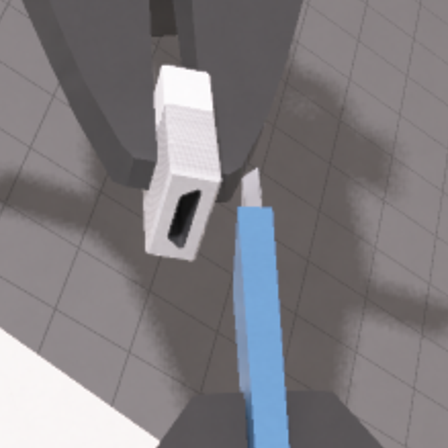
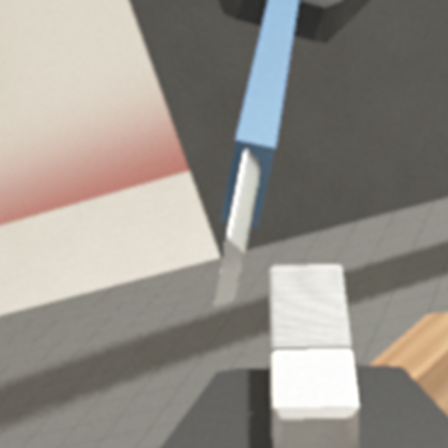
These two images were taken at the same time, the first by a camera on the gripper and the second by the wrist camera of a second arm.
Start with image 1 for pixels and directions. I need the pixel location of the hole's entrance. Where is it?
[183, 218]

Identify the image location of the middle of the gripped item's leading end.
[248, 200]

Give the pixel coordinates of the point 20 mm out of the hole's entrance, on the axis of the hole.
[192, 328]

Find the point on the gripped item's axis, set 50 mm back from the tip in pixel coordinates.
[264, 423]

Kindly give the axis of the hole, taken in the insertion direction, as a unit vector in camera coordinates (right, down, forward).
[-0.06, -0.73, 0.68]

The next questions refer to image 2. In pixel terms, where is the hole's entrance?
[306, 328]

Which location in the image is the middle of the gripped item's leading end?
[229, 275]

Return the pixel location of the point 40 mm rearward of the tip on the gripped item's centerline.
[275, 39]

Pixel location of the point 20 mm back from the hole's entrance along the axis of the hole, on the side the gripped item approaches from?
[299, 232]

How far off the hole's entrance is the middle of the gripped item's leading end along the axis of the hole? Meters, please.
0.0011 m

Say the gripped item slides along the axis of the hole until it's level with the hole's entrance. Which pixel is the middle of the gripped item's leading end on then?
[229, 280]

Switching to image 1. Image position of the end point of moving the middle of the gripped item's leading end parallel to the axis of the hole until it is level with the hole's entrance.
[247, 195]

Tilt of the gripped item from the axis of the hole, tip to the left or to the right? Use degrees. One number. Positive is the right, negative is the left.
2

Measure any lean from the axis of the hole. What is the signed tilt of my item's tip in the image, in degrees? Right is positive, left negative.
2°

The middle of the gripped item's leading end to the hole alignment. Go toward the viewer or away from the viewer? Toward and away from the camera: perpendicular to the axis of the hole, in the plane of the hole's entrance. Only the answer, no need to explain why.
Away

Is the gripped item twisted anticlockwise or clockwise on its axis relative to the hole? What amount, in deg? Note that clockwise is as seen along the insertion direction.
Anticlockwise, 12 degrees

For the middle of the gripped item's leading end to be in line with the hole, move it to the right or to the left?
Left

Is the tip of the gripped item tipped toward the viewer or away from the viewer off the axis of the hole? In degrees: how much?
Away, 15 degrees

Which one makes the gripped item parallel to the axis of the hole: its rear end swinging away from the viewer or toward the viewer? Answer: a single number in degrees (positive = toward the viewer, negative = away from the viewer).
-15

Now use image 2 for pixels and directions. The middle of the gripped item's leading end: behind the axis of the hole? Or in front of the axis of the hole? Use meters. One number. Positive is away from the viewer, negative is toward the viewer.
-0.0052
